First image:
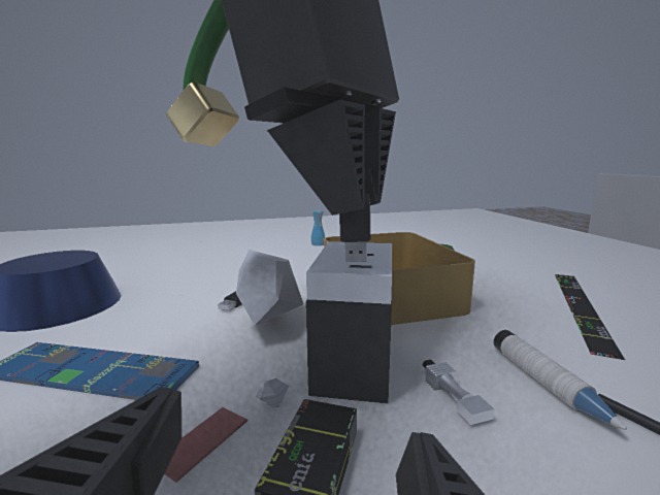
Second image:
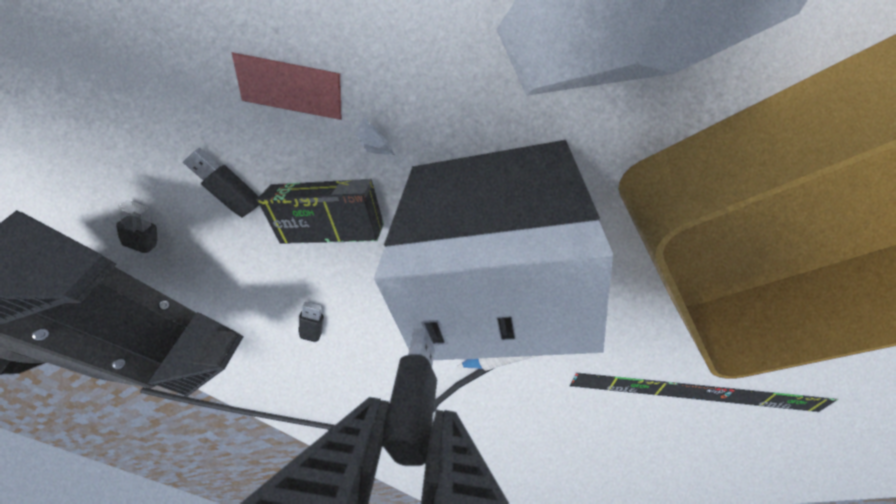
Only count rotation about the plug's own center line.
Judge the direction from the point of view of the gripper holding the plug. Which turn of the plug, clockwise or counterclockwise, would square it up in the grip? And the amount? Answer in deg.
Clockwise, 23 degrees
